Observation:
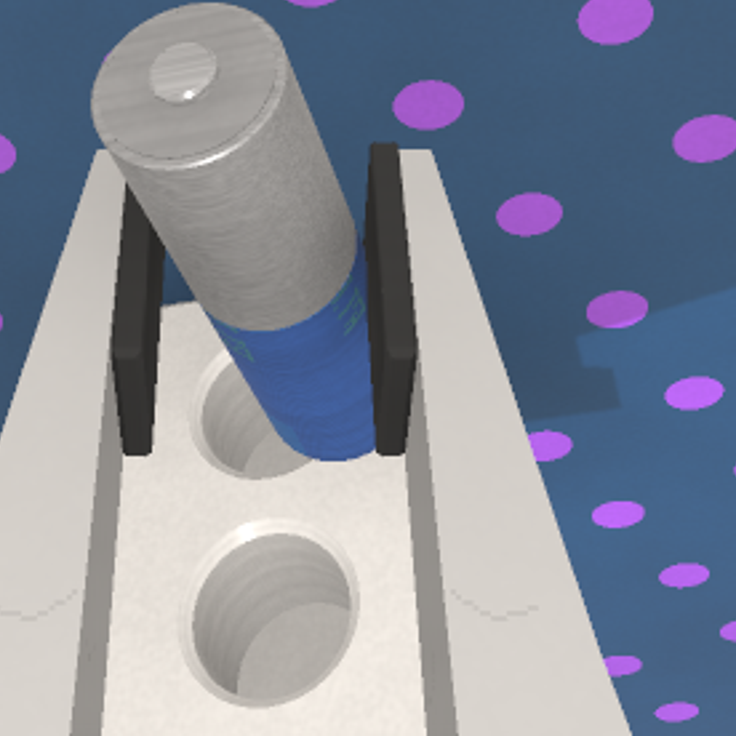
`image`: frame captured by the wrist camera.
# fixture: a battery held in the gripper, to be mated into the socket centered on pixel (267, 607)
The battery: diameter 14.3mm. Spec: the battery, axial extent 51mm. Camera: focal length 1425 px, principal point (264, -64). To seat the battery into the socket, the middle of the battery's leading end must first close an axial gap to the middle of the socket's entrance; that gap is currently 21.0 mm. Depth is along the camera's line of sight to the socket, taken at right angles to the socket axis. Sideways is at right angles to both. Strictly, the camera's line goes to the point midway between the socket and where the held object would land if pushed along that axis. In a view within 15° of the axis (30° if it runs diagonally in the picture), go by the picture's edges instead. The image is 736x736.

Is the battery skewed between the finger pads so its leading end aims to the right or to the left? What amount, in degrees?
right, 14.6°
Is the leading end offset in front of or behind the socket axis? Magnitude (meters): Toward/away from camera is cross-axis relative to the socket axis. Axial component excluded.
behind, 0.0033 m
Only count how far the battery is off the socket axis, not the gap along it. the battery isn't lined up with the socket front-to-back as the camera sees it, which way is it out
back, away from the camera
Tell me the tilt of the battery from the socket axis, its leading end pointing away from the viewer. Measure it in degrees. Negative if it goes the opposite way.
7.5
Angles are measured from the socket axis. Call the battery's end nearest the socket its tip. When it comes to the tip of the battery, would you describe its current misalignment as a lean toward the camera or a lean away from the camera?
Away
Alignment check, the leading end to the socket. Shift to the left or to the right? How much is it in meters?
left, 0.0158 m
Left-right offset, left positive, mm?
-15.8 mm
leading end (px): (339, 388)
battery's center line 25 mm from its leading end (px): (274, 257)
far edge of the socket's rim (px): (236, 539)
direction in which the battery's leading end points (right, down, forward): [0.25, 0.66, 0.71]
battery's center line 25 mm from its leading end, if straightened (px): (267, 224)
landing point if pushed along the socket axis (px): (388, 500)
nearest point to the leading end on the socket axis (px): (204, 502)
